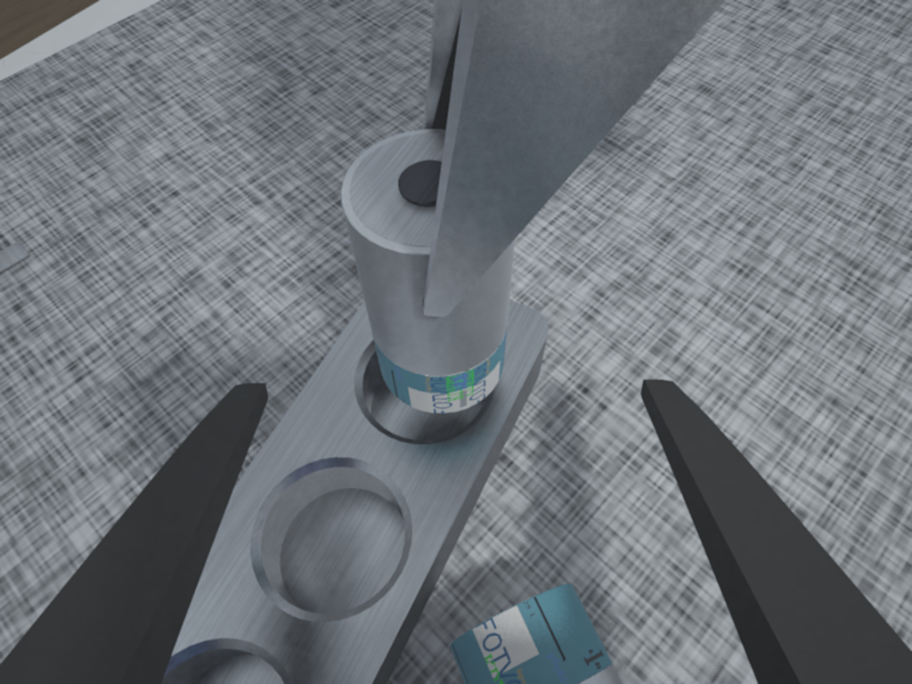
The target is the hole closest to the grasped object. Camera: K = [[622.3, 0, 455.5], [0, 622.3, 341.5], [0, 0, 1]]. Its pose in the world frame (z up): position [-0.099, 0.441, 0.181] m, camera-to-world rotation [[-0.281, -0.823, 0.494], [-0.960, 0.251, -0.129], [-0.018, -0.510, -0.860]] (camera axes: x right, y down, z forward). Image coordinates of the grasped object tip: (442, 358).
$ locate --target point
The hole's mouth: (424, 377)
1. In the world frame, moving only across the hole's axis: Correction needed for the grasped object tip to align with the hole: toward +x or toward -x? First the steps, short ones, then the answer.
Move to the right ≈ -5.2 mm, along [-0.17, -0.98, 0.00]
Move further from the camera ≈ 0.2 mm, along [0.98, -0.17, 0.00]
x: -5.2 × -0.17 + 0.2 × 0.98 = 1.1 mm
Final answer: +x
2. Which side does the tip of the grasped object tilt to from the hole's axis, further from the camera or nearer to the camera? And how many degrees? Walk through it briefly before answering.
Tip at (442, 358)
50 mm back along its center line: (432, 227)
If it were straight, that would be at (432, 235)
The difference has a component of 8.0 px further from the camera
At about 3.87 px/mm, that's 8.0 / 3.87 = 2.1 mm
Its top leans asin(2.1 / 50) = 2° that way, so its tip points nearer to the camera
Final answer: Nearer, 2°
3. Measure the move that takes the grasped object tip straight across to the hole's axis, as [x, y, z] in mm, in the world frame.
[1.1, 5.1, 0.0]
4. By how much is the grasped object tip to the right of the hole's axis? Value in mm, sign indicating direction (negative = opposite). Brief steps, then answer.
Tip at (442, 358), hole at (424, 377)
Gap along the axis ≈ 10.5 mm
Pushed straight in, it lands at (443, 376)
Its miss has a component of 18.6 px to the right
Scale that way ≈ 3.56 px/mm
Offset = 18.6 / 3.56 = 5.2 mm
Final answer: 5.2
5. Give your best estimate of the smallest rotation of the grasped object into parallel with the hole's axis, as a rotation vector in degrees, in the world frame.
[-1, -2, 0]
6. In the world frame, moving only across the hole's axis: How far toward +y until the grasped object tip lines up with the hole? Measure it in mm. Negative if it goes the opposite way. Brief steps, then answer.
Move to the right ≈ -5.2 mm, along [-0.17, -0.98, 0.00]
Move further from the camera ≈ 0.2 mm, along [0.98, -0.17, 0.00]
y: -5.2 × -0.98 + 0.2 × -0.17 = 5.1 mm
Final answer: 5.1
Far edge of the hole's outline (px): (419, 324)
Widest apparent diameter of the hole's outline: 127 px
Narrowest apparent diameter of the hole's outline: 112 px
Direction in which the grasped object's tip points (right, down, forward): [0.02, 0.55, 0.84]
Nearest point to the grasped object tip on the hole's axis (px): (422, 359)
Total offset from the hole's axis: 5.2 mm
